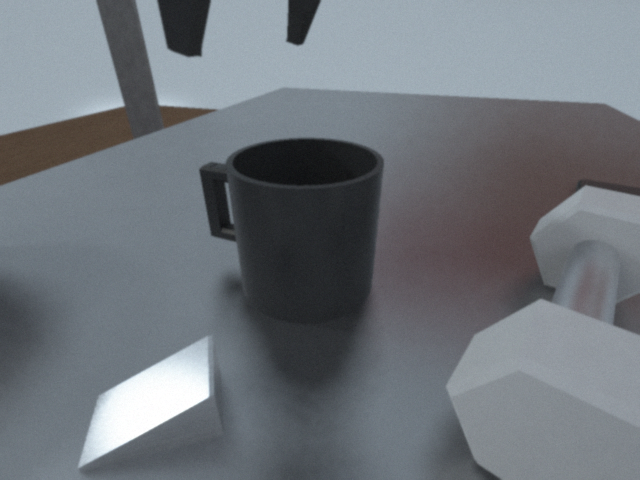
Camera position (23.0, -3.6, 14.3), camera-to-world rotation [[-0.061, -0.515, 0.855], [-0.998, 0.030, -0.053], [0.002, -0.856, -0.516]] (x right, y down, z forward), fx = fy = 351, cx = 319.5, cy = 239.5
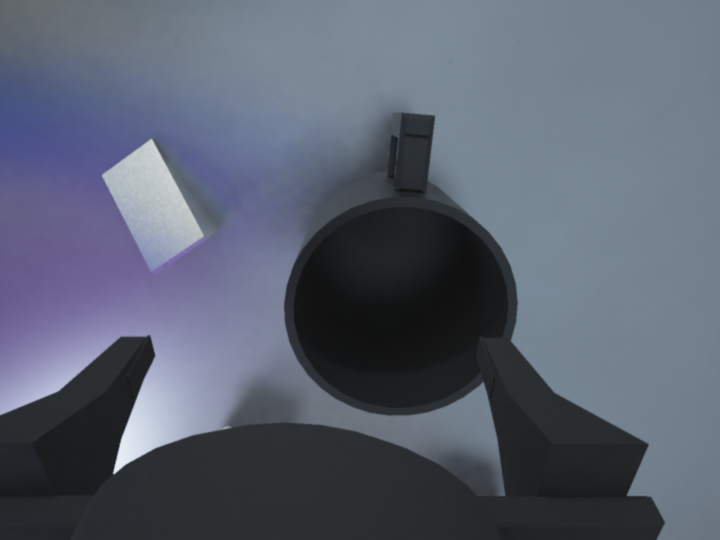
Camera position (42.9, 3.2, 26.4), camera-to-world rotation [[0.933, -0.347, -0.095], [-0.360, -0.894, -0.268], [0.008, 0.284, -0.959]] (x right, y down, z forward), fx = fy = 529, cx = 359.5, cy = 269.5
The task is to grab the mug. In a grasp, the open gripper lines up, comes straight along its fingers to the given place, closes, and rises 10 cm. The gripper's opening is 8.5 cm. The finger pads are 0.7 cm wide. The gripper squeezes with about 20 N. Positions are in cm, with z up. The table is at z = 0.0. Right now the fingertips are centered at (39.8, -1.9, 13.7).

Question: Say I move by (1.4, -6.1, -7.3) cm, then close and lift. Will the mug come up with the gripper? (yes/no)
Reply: no
